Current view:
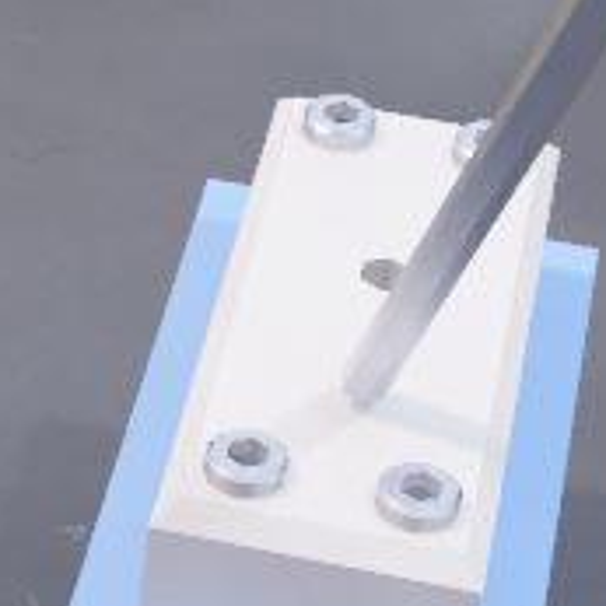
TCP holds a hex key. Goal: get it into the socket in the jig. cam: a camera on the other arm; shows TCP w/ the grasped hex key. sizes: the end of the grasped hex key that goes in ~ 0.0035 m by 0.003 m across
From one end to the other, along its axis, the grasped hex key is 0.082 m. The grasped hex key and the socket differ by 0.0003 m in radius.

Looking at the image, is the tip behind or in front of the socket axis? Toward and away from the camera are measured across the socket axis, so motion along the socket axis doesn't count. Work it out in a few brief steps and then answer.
Tip at (361, 385), socket at (386, 274)
Gap along the axis ≈ 1.3 mm
Pushed straight in, it lands at (358, 400)
Its miss has a component of 128.7 px toward the viewer
Scale that way ≈ 8.56 px/mm
Offset = 128.7 / 8.56 = 15.0 mm
So: In front
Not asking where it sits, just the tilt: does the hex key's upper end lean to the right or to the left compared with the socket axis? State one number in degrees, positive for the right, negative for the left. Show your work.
Tip at (361, 385)
30 mm back along its center line: (523, 125)
If it were straight, that would be at (437, 7)
The difference has a component of 106.0 px to the right
At about 16.55 px/mm, that's 106.0 / 16.55 = 6.4 mm
Its upper end leans asin(6.4 / 30) = 12° that way, so its tip points to the left
So: 12
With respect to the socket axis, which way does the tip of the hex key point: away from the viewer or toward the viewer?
Away
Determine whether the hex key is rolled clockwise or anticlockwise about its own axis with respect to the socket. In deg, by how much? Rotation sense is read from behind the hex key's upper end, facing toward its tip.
Hard to tell from this view: probably between 2° clockwise and 27° anticlockwise. I'd look again from closer, or from another side.
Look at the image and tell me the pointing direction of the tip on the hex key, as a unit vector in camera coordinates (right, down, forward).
[-0.18, 0.37, 0.91]
